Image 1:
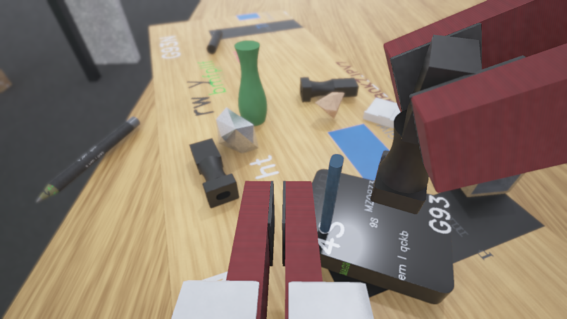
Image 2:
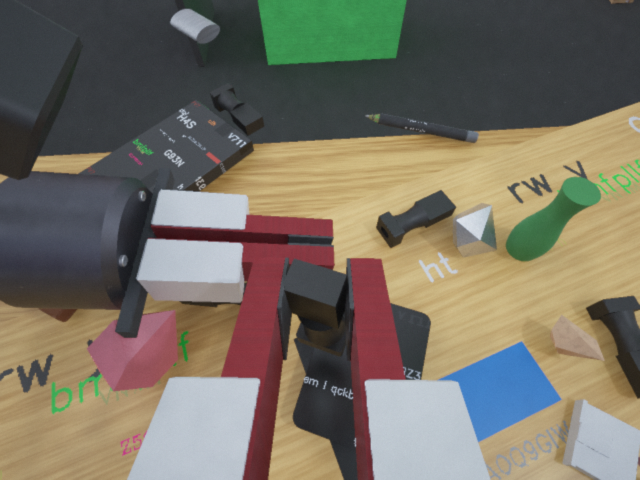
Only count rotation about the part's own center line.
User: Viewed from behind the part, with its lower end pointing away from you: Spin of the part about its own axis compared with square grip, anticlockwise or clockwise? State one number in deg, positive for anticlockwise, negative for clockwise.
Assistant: -20

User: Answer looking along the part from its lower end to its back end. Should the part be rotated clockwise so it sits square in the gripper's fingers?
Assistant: Yes
